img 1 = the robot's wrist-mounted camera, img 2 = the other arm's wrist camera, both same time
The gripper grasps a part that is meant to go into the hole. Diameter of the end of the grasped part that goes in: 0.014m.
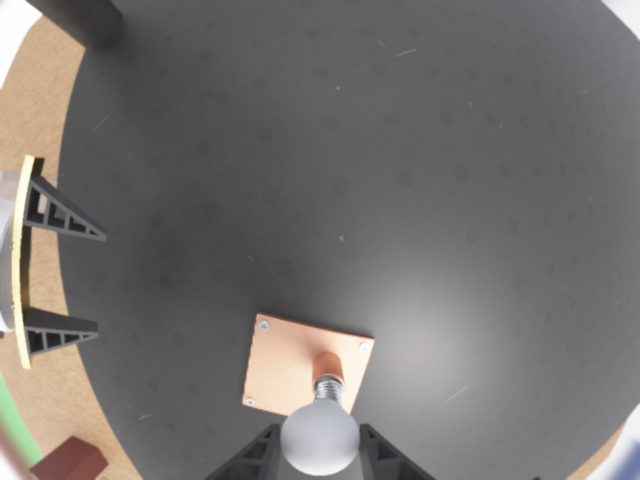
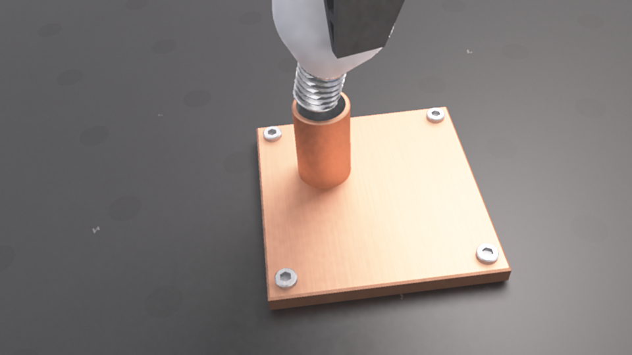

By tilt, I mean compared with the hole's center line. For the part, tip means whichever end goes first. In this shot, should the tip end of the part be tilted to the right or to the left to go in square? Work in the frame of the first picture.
It should be tilted to the left.

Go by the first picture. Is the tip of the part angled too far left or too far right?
Too far right

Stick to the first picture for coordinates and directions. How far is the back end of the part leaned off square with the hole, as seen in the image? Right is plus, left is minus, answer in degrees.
-10°

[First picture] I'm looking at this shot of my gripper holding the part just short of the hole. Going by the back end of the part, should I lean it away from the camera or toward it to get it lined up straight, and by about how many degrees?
Toward the camera, 8°

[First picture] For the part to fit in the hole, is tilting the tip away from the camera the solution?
Yes

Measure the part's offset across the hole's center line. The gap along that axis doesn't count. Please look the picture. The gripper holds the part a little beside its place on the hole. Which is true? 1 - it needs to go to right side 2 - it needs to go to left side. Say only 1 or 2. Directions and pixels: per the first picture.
2

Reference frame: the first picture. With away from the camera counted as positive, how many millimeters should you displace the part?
0.9 mm

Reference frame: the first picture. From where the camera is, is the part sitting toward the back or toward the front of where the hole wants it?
front
